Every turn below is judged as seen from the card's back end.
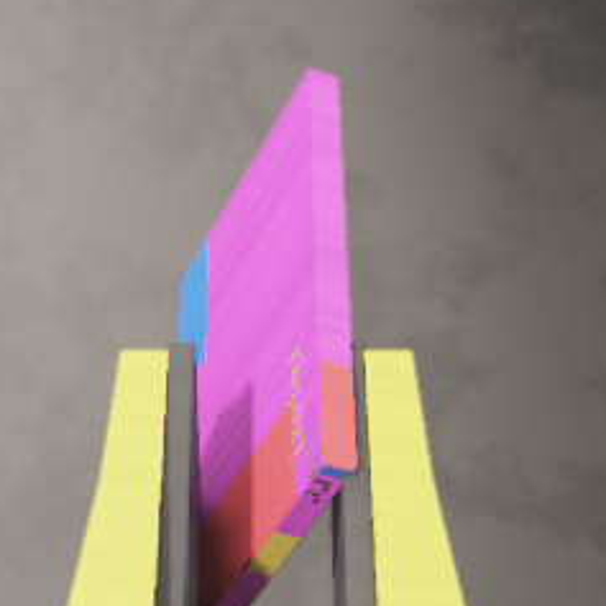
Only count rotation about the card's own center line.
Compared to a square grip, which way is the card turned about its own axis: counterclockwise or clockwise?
clockwise

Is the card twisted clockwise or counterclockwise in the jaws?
clockwise
